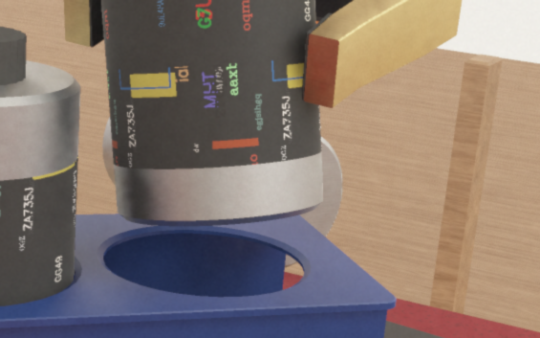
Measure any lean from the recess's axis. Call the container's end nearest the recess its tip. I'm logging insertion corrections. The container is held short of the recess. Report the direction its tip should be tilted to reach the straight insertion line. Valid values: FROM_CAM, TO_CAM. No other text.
FROM_CAM
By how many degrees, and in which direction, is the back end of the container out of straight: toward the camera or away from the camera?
8.9°, away from the camera
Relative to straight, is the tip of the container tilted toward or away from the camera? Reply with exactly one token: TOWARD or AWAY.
TOWARD
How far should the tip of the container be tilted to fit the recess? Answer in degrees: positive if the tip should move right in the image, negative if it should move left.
-7.8°
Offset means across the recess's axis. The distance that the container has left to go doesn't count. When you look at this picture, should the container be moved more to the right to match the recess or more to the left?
left
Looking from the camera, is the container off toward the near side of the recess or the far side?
Near side
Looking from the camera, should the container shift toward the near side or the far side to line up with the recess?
Far side
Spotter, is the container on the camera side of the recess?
Yes
